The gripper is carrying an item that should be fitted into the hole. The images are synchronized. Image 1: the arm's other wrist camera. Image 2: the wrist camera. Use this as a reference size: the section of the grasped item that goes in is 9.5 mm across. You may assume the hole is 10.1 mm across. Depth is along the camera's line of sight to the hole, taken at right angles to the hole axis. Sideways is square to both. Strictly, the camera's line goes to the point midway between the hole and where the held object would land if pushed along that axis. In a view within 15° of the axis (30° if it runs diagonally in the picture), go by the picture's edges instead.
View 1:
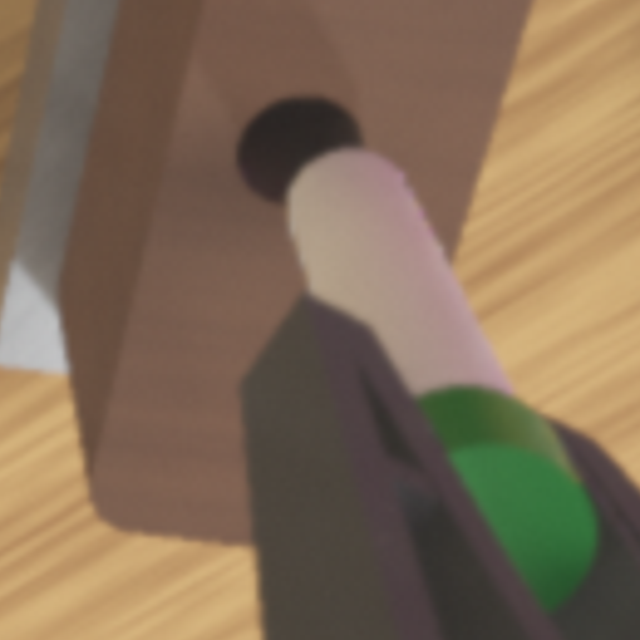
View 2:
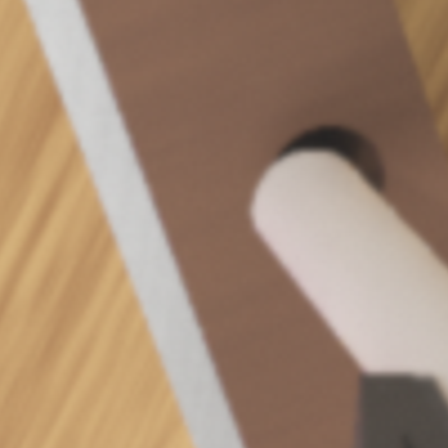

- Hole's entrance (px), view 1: [299, 151]
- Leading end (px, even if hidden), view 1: [347, 203]
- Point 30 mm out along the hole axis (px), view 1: [380, 352]
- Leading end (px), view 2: [304, 198]
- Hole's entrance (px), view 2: [327, 180]
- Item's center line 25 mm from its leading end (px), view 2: [412, 326]
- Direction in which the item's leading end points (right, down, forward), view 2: [-0.13, -0.36, 0.92]
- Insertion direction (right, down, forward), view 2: [0.01, -0.26, 0.96]
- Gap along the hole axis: 5.8 mm
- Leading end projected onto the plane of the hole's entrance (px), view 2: [291, 179]
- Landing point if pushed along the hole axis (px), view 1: [332, 169]
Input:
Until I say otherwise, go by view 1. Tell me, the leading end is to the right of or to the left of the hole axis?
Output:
Right
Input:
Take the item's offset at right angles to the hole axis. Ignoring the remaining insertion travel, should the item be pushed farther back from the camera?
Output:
No.
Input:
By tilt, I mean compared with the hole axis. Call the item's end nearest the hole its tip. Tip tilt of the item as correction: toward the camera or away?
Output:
As correction, the tip should be tilted 10.0° toward the camera.
